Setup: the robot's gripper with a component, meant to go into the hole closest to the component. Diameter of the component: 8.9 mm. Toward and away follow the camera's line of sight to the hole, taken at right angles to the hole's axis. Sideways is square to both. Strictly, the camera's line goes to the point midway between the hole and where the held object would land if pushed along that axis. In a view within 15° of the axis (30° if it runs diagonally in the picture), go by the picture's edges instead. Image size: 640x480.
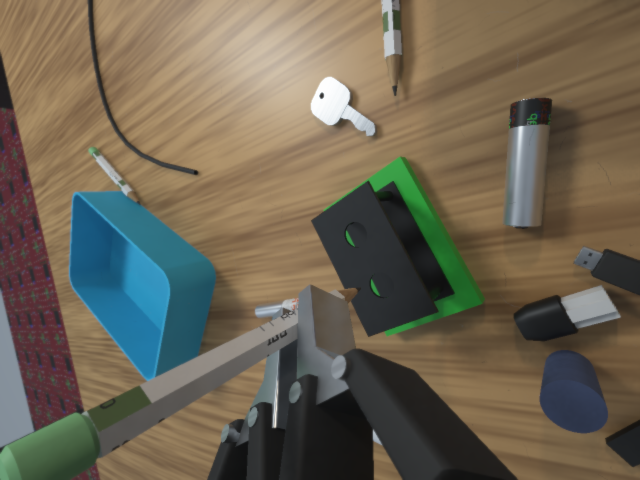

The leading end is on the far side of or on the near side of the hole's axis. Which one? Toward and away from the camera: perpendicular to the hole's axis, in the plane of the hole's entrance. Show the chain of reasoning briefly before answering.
Leading end at (360, 288), hole at (381, 285)
Gap along the axis ≈ 20.6 mm
Pushed straight in, it lands at (381, 276)
Its miss has a component of 4.8 px to the near side
Scale that way ≈ 1.96 px/mm
Offset = 4.8 / 1.96 = 2.4 mm
Final answer: near side

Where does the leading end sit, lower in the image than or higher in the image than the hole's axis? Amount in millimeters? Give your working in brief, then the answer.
Leading end at (360, 288), hole at (381, 285)
Gap along the axis ≈ 20.6 mm
Pushed straight in, it lands at (381, 276)
Its miss has a component of 7.6 px toward the top of the picture
Scale that way ≈ 2.27 px/mm
Offset = 7.6 / 2.27 = 3.3 mm
Final answer: higher, 3.3 mm

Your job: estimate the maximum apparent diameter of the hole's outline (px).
27 px

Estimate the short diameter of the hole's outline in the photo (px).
23 px

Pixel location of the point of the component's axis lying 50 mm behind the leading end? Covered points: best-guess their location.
(274, 334)

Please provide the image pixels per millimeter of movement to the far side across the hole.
2.0

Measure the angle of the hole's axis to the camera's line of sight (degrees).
29 degrees

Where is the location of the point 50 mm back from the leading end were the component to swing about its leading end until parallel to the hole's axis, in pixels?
(274, 334)

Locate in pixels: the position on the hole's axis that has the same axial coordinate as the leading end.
(359, 298)
